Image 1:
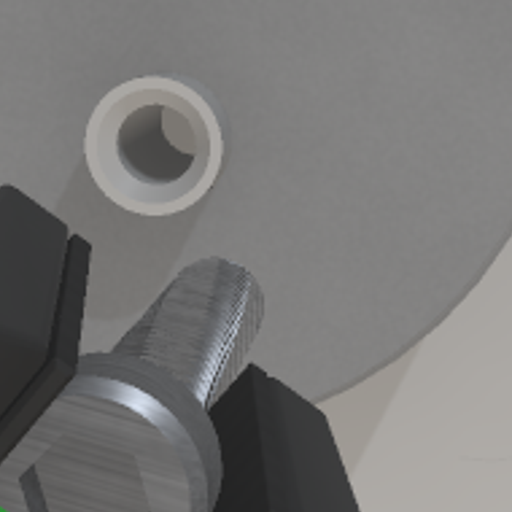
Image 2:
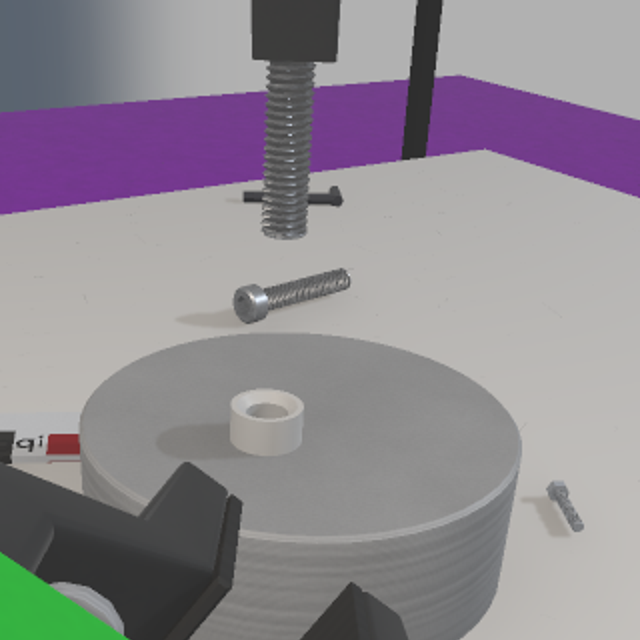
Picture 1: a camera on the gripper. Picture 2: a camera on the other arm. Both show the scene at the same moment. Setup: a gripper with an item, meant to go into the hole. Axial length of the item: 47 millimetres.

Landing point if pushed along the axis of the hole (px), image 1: x=270, y=224
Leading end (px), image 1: x=216, y=304
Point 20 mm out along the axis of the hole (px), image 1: x=113, y=171
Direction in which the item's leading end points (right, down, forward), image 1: [0.17, -0.15, 0.97]
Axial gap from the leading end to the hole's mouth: 39.9 mm
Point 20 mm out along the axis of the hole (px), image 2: x=271, y=311
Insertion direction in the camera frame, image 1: [0.17, -0.15, 0.97]
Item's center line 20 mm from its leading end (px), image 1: x=174, y=367
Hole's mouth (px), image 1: x=153, y=146
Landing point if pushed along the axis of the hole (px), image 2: x=274, y=440

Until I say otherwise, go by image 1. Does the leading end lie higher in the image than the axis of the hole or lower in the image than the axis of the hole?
Lower

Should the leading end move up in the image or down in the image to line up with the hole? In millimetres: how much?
7.9 mm up

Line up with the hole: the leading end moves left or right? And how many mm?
12.5 mm left
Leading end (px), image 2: x=283, y=233
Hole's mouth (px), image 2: x=267, y=404

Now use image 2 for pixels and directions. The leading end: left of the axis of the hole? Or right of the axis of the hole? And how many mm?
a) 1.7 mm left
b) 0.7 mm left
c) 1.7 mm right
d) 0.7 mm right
c

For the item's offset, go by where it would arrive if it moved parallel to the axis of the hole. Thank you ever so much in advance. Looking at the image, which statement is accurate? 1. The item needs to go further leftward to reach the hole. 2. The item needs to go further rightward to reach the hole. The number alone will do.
1
